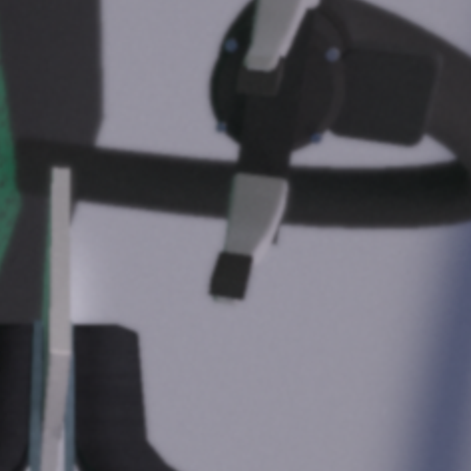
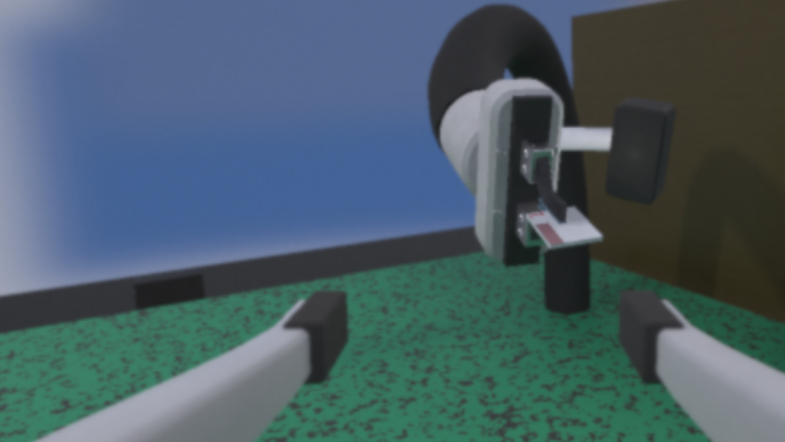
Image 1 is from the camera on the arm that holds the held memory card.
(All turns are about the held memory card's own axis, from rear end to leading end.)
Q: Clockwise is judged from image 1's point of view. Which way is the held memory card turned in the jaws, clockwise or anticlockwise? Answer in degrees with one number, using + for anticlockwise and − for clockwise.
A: -4
